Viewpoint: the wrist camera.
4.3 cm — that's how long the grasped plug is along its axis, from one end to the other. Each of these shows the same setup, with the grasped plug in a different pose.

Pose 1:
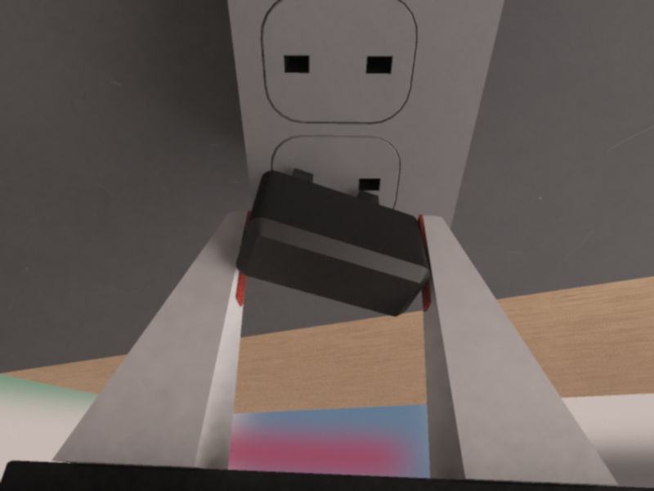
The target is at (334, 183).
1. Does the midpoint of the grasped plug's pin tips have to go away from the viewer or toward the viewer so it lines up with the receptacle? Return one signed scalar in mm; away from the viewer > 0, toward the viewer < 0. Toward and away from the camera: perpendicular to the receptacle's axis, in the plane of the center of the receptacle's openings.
0
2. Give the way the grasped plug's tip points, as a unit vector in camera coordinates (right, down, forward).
[0.04, -0.64, 0.77]

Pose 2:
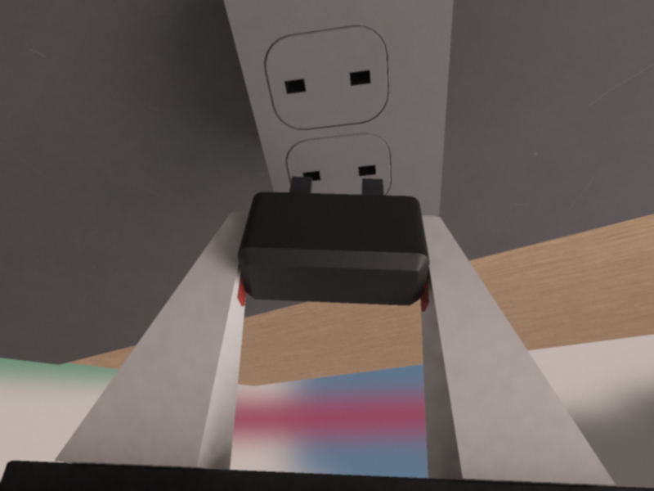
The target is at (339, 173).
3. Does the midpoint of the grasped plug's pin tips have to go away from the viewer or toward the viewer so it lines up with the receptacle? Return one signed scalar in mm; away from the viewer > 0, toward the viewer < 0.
17
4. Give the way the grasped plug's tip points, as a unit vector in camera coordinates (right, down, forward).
[0.06, -0.71, 0.70]

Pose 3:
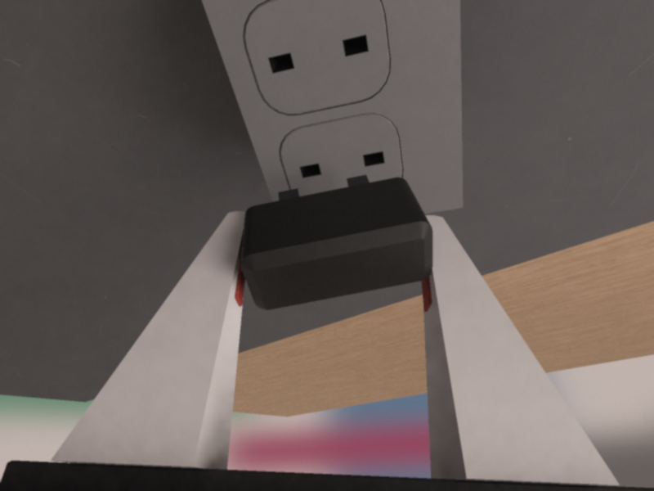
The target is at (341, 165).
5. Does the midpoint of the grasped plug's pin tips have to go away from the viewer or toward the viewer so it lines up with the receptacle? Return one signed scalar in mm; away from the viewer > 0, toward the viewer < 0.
-1
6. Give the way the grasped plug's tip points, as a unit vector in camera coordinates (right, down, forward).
[-0.09, -0.61, 0.79]

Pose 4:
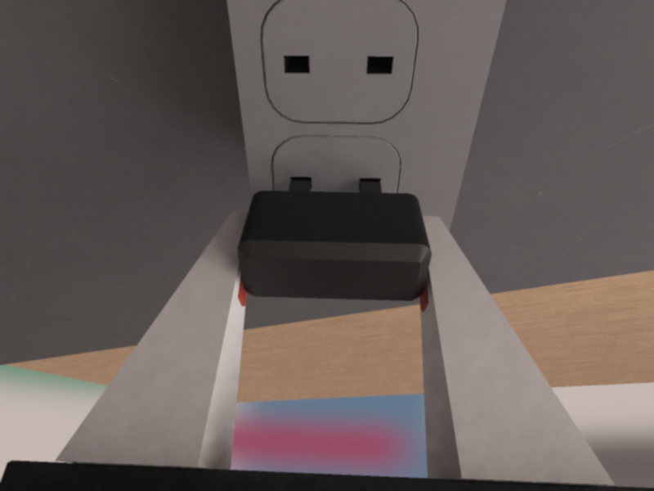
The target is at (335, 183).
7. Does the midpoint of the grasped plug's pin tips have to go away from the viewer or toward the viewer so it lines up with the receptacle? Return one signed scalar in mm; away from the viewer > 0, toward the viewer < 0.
0
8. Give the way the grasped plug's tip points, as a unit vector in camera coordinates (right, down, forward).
[0.04, -0.65, 0.76]
